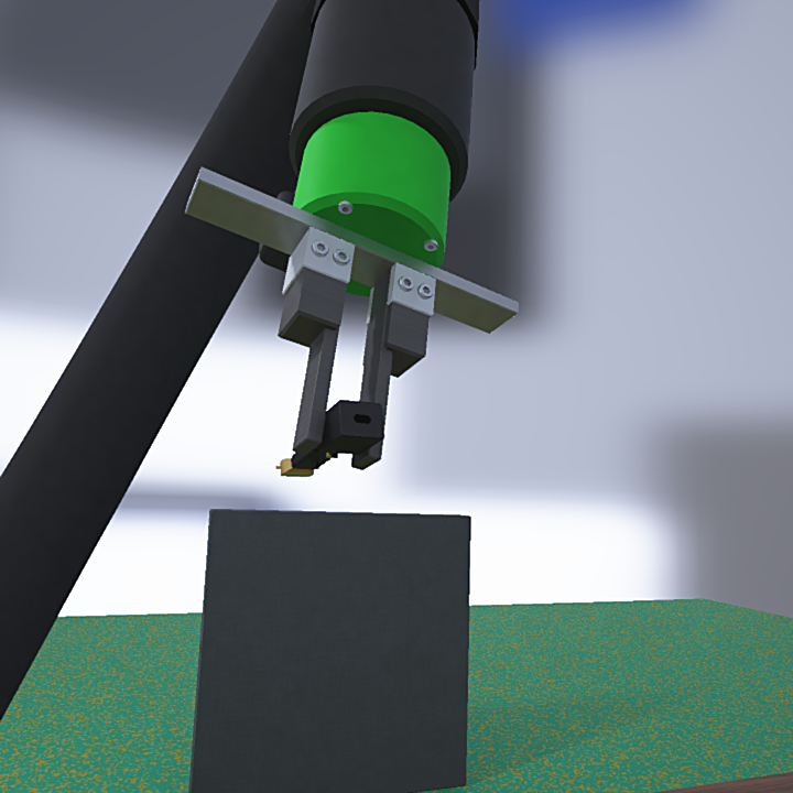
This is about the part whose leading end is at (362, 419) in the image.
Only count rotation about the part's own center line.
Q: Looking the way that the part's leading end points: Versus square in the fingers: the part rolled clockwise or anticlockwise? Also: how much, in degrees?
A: 12° clockwise
